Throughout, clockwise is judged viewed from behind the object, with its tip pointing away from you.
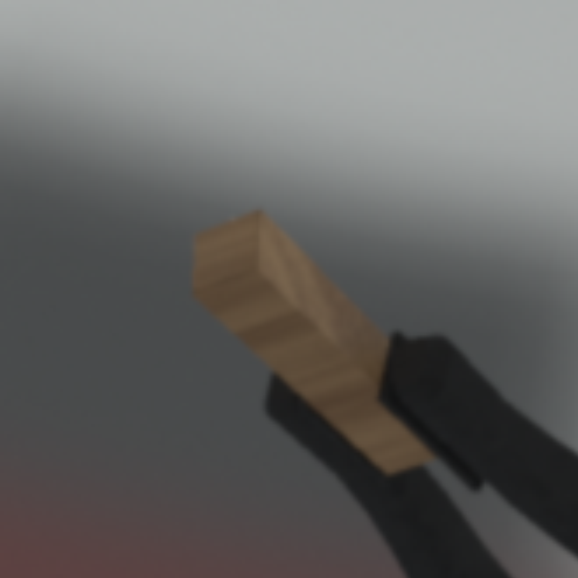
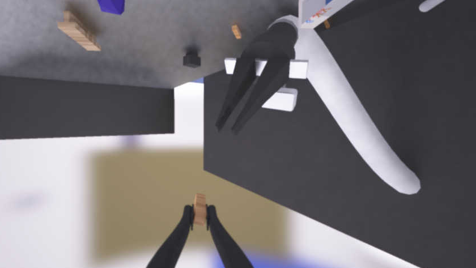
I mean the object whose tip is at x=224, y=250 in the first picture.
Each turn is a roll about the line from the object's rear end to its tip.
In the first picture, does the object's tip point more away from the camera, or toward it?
toward
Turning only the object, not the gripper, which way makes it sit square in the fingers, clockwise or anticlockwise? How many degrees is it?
anticlockwise, 14 deg
